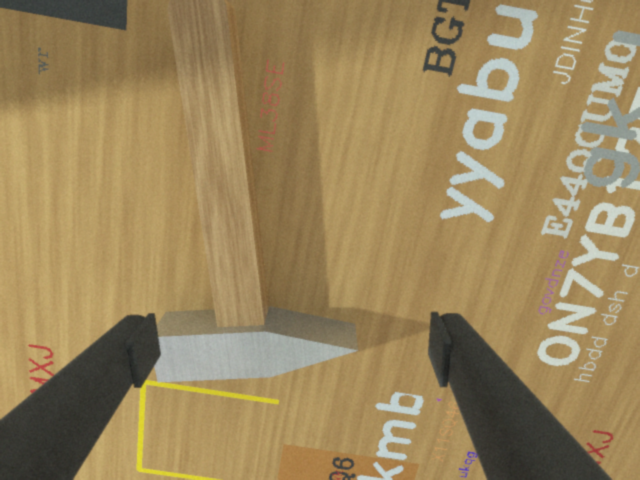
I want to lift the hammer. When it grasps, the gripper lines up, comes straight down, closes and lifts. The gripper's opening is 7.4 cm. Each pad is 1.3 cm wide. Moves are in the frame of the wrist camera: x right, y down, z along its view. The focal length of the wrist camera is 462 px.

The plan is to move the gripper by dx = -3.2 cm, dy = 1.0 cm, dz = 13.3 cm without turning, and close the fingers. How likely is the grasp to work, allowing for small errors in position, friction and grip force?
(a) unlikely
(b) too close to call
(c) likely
c

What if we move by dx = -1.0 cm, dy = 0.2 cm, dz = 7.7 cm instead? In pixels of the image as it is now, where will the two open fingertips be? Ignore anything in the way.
[196, 304] and [364, 303]

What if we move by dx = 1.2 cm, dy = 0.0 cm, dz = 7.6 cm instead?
[247, 298] and [416, 297]

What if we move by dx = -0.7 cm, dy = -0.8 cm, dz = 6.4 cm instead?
[195, 283] and [374, 282]

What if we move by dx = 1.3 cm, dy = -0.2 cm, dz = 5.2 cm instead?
[240, 300] and [431, 299]

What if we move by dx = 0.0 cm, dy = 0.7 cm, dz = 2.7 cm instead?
[186, 338] and [409, 337]

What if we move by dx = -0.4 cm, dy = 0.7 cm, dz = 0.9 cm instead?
[156, 352] and [408, 351]
